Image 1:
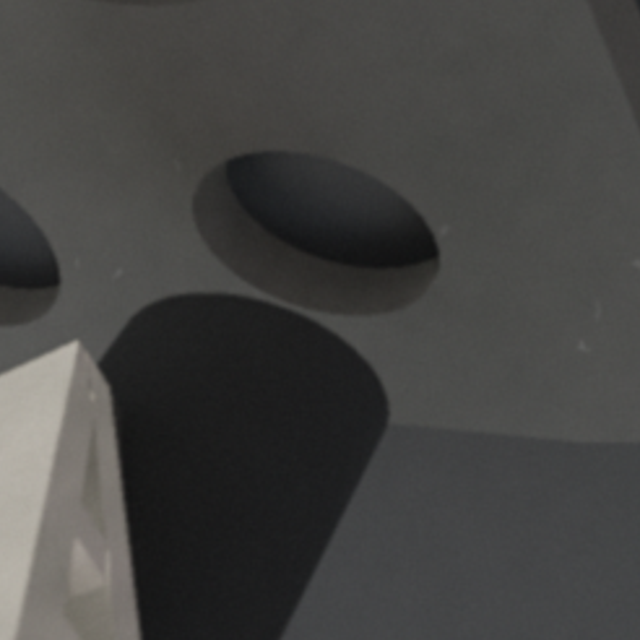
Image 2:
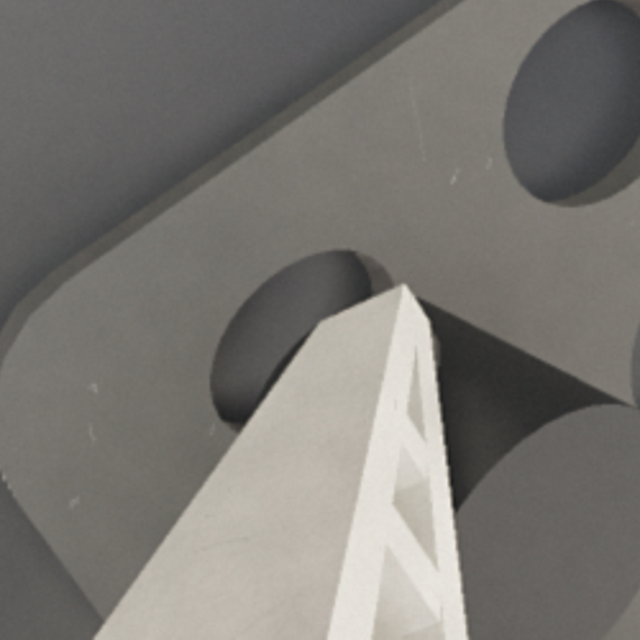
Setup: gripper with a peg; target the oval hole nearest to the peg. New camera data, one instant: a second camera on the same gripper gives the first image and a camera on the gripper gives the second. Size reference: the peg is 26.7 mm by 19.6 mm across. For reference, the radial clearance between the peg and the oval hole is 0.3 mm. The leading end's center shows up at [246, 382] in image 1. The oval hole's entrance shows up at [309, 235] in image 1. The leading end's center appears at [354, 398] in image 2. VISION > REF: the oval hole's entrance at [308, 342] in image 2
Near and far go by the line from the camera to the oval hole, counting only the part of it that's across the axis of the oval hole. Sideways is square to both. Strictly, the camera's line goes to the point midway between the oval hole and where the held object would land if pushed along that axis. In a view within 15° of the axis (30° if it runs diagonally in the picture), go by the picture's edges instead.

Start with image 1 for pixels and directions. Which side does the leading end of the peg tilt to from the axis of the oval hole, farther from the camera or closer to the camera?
Farther
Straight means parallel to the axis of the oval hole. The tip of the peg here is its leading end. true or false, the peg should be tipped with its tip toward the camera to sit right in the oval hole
true
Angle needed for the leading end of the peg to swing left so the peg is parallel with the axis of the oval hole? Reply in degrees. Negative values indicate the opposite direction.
-1
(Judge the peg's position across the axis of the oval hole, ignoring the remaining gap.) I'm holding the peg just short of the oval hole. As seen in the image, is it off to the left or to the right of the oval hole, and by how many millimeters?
To the right, 3 mm
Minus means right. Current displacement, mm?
-3 mm
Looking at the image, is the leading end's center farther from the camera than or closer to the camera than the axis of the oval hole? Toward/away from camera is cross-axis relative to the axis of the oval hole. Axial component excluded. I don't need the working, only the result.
Closer
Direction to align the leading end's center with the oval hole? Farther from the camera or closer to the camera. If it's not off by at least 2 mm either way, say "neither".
Farther
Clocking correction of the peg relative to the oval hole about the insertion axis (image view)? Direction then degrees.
CW 2 deg
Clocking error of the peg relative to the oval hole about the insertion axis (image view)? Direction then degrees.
CCW 2 deg
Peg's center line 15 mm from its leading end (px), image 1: [161, 518]
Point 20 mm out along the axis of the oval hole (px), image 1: [205, 386]
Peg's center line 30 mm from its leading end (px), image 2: [503, 512]
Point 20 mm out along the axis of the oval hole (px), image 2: [386, 382]
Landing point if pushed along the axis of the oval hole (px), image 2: [284, 359]
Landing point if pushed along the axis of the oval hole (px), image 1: [341, 238]
